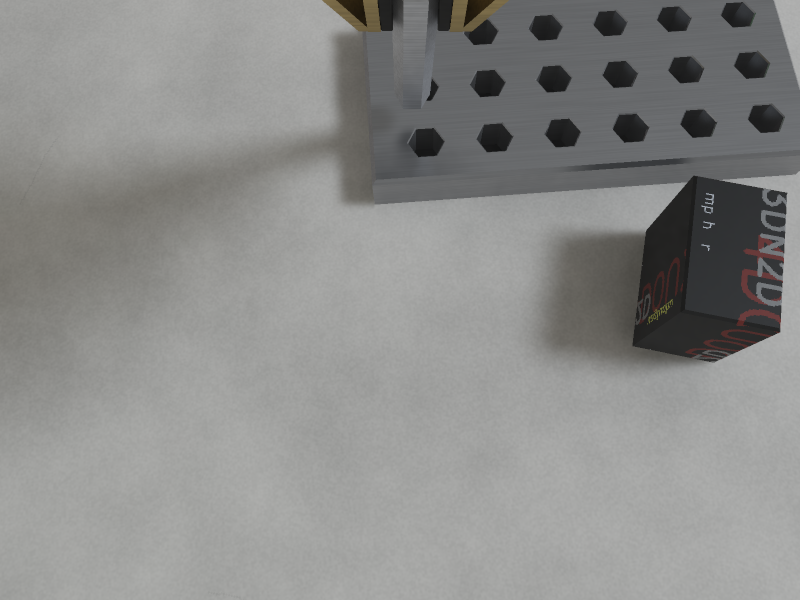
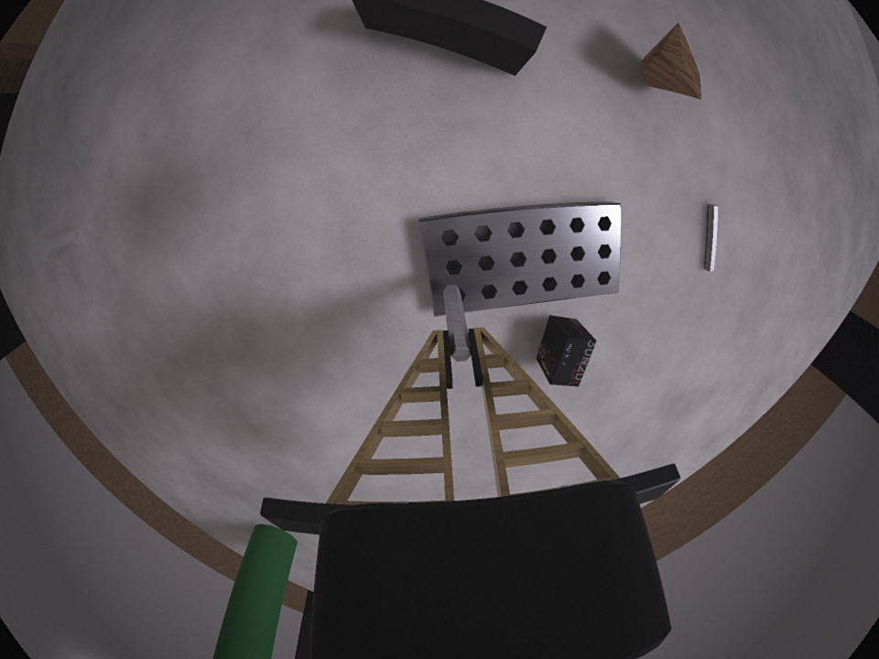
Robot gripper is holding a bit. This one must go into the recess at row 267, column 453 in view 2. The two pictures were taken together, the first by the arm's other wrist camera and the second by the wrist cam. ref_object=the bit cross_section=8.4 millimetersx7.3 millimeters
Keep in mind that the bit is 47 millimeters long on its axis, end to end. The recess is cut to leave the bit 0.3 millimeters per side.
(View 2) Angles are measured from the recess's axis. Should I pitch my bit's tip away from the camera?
Yes.

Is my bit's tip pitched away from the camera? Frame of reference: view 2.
No.

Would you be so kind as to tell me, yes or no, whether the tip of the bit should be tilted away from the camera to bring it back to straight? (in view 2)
Yes

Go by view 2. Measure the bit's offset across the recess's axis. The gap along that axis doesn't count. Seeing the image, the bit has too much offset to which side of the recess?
The left

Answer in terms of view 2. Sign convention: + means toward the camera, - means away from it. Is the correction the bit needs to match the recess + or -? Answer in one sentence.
The correction is +.

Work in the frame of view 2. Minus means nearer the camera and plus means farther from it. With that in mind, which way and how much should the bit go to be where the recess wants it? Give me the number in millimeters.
-8.6 mm

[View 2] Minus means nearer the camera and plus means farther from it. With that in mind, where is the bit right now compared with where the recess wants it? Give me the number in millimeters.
+8.6 mm

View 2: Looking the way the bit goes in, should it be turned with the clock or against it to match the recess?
Against it
